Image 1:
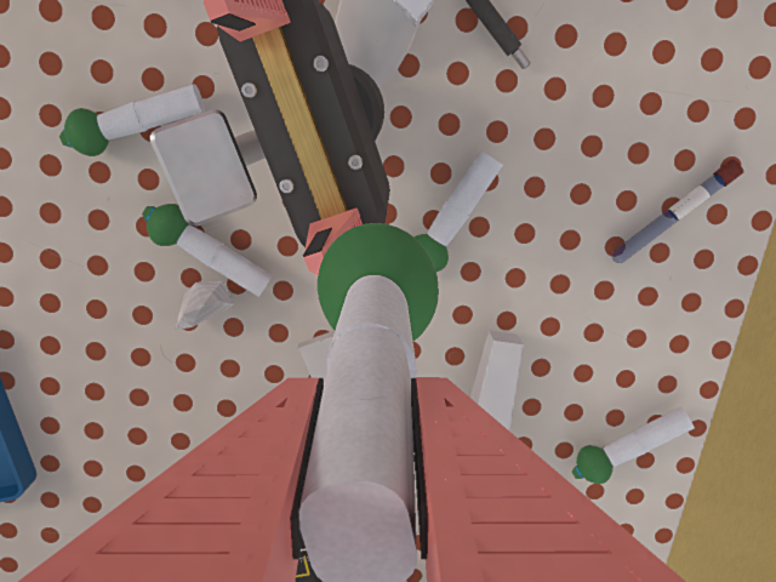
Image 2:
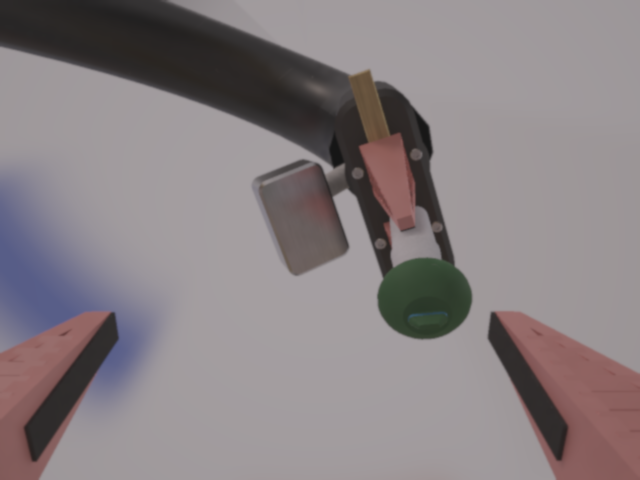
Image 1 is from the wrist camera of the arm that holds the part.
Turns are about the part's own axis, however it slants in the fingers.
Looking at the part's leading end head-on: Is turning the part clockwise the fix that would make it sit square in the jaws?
no
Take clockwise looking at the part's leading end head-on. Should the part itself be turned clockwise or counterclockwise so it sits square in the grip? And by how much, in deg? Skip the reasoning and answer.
counterclockwise, 10.4 degrees
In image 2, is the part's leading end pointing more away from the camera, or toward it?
toward
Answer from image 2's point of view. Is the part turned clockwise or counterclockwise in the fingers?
clockwise
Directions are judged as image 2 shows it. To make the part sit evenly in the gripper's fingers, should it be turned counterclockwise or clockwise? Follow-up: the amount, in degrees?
counterclockwise, 10.4 degrees
